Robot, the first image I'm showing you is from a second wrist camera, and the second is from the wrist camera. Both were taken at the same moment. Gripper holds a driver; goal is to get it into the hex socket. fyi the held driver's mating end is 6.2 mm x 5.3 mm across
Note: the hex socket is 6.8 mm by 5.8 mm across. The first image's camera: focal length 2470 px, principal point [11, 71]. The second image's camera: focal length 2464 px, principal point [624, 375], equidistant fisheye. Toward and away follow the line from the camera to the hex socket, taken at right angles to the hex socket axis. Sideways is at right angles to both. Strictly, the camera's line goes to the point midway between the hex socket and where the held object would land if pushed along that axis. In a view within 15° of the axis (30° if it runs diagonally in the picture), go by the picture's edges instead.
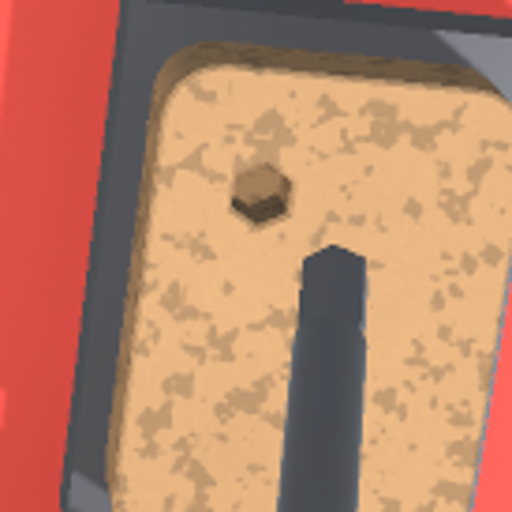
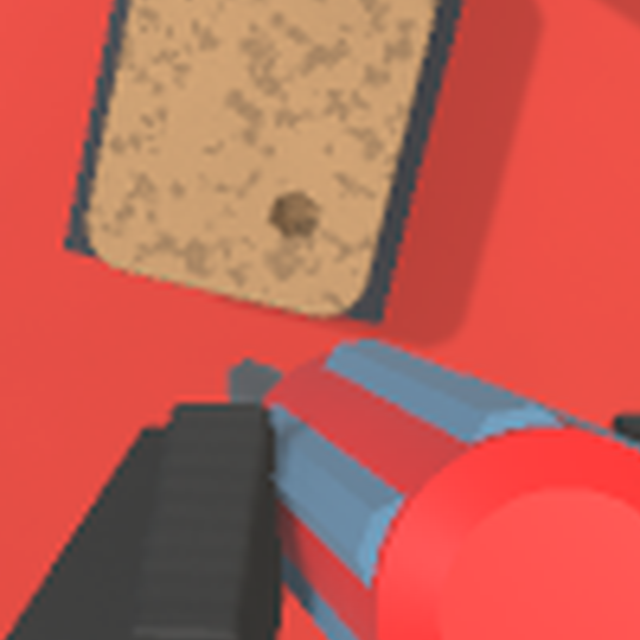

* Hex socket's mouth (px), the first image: [262, 195]
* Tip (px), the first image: [335, 269]
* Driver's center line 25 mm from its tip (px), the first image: [320, 471]
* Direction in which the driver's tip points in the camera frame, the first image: [0.16, -0.56, 0.81]
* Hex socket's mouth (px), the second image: [294, 217]
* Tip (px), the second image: [249, 383]
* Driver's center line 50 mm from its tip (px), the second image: [308, 427]
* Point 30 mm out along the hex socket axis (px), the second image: [269, 303]
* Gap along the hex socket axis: 0.0406 m
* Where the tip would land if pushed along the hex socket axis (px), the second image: [284, 257]
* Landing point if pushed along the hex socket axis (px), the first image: [270, 140]
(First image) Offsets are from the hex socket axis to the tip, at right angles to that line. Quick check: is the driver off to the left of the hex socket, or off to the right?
It's off to the right.
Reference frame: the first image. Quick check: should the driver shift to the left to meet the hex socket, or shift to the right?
It should shift to the left.
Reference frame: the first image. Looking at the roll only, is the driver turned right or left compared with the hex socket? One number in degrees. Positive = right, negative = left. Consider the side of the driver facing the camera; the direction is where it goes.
-13
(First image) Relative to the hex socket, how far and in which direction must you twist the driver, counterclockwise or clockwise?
Twist it 13° clockwise.
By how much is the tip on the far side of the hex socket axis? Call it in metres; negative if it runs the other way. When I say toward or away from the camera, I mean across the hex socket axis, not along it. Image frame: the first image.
-0.0049
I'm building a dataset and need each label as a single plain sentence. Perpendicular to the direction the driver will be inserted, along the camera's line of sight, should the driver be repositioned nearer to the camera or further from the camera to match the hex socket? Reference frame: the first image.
It should be repositioned further from the camera.
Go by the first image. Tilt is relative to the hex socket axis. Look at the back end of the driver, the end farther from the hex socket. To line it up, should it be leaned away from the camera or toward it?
Toward it
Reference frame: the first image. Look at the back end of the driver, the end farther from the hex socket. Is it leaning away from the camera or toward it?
Away
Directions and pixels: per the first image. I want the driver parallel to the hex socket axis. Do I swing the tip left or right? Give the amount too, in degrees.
Left, 19 degrees
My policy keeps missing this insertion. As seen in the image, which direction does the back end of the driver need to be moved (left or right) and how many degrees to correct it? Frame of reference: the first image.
Right, 19 degrees
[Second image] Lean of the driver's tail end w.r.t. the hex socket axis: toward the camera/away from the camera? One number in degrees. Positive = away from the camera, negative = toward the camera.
-22
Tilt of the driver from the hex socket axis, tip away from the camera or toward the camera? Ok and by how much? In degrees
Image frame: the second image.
Away, 22 degrees
